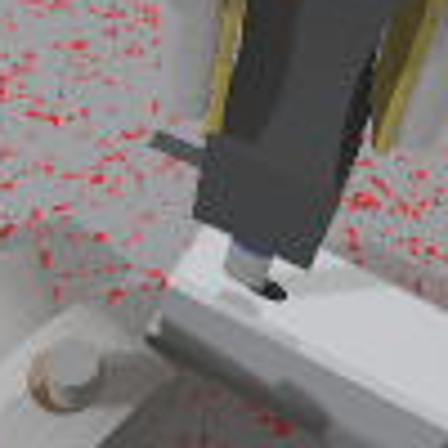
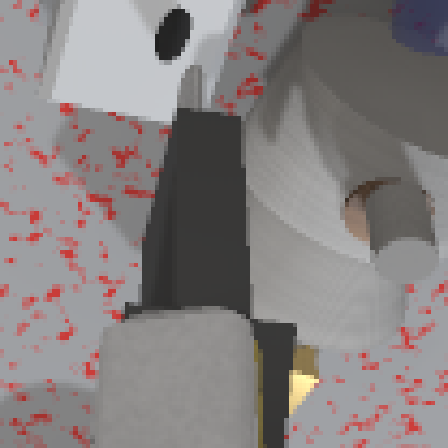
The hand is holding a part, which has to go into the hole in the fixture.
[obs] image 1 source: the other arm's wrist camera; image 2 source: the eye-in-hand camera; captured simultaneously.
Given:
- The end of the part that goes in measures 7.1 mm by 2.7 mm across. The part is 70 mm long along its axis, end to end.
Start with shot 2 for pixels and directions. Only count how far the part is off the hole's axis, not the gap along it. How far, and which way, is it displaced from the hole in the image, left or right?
2 mm right

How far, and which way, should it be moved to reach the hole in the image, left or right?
2 mm left

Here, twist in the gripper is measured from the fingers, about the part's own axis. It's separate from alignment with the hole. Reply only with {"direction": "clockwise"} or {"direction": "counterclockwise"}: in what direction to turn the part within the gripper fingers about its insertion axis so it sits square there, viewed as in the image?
{"direction": "counterclockwise"}

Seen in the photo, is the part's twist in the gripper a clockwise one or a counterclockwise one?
It's a clockwise twist.

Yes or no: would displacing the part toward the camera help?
Yes

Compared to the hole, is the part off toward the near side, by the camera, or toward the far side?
Toward the far side, 4 mm.

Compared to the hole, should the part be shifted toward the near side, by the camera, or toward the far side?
Toward the near side, 4 mm.
